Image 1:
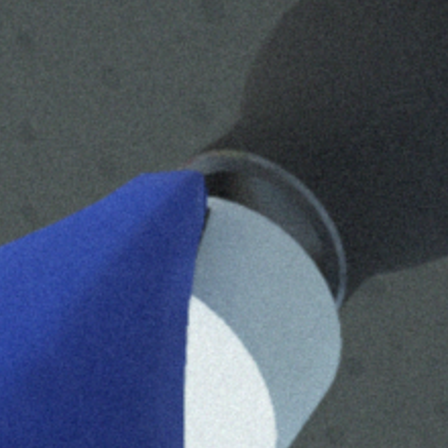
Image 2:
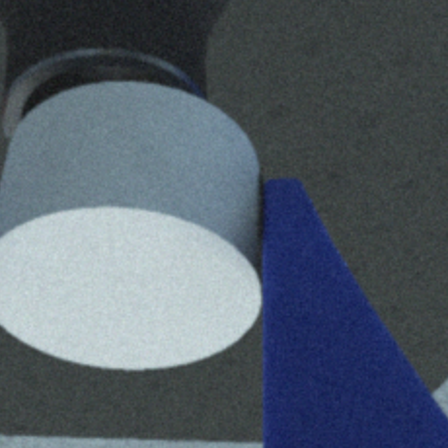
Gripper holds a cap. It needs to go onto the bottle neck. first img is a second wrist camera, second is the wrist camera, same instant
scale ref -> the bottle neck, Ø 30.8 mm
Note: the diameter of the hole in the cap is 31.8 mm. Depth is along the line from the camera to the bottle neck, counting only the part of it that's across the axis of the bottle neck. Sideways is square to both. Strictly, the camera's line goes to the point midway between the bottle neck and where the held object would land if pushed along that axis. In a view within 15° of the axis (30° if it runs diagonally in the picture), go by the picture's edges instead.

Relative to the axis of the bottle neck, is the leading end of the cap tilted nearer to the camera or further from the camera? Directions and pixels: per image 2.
further

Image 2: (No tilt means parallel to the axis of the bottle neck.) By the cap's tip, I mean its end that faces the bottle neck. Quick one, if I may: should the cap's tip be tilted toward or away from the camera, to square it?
Toward

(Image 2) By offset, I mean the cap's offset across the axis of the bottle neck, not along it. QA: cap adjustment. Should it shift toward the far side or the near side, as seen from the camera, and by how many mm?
Far side, 2 mm

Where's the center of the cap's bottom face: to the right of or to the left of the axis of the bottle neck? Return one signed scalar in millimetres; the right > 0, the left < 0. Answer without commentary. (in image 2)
+4

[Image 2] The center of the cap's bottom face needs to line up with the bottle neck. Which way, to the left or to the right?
left
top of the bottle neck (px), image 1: [246, 253]
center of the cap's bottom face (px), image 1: [220, 316]
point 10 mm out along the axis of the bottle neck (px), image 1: [209, 287]
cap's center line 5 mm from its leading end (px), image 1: [203, 334]
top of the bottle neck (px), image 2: [106, 125]
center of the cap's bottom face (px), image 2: [134, 172]
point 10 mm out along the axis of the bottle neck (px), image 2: [105, 178]
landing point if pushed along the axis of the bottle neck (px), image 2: [134, 117]
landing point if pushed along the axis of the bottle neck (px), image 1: [258, 280]
